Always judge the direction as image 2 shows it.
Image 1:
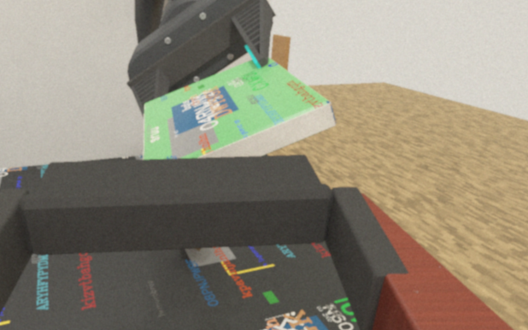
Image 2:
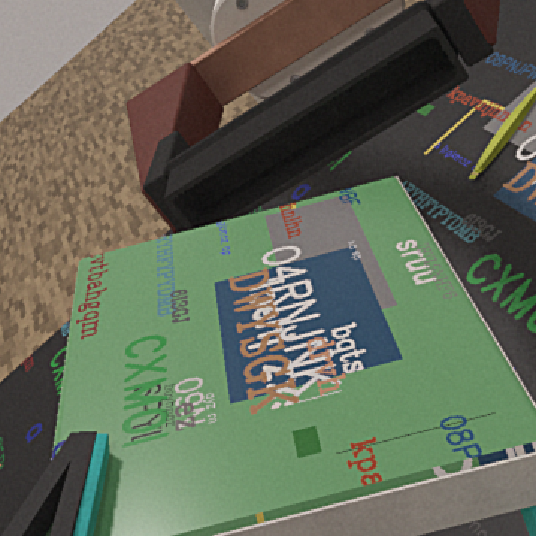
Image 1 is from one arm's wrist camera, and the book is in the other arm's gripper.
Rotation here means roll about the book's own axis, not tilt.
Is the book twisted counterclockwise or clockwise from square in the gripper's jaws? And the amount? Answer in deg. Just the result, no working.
14° counterclockwise
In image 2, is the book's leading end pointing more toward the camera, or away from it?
away
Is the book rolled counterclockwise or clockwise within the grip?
counterclockwise
